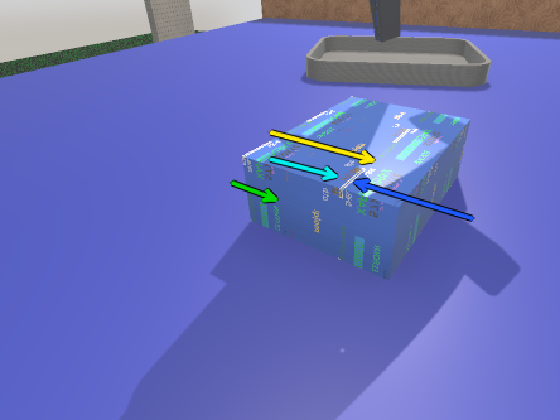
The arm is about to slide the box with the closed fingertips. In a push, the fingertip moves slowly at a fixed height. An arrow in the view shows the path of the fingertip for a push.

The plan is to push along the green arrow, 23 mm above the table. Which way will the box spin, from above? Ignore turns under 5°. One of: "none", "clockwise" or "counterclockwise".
counterclockwise
